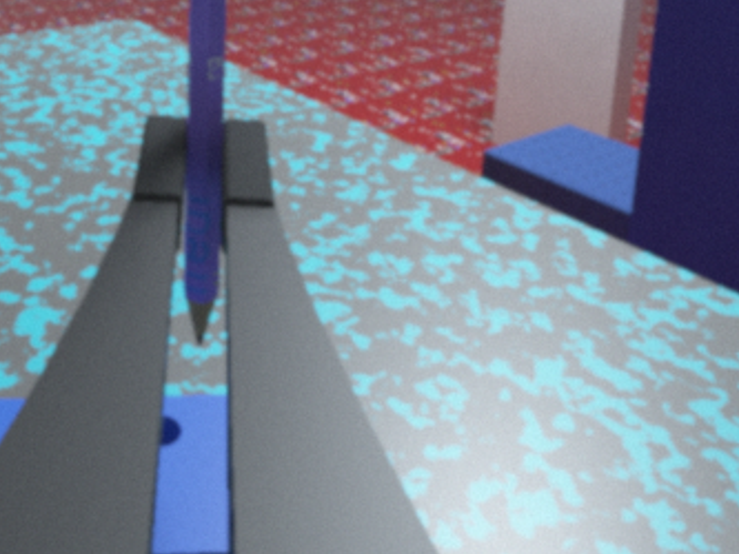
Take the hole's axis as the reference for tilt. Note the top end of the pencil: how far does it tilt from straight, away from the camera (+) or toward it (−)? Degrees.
2°
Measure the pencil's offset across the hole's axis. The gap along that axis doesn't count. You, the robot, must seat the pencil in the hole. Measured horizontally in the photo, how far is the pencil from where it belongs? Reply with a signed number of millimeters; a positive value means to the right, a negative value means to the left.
+7 mm
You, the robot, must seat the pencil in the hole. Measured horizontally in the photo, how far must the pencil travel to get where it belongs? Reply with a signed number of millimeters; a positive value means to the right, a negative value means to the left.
-7 mm
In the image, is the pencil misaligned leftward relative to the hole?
No
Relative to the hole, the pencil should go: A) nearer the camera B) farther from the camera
B
